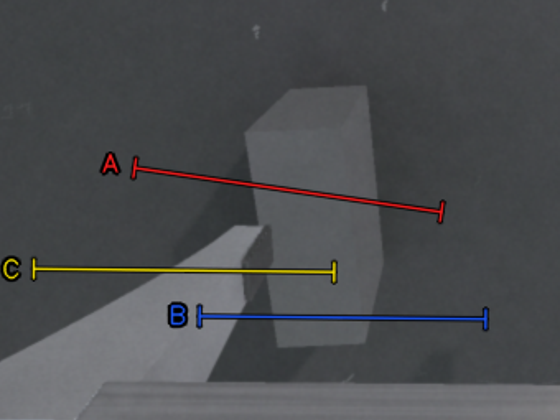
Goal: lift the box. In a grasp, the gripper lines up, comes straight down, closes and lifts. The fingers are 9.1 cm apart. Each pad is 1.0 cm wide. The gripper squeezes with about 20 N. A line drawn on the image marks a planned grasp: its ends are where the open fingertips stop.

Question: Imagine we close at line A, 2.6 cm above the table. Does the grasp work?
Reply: Yes
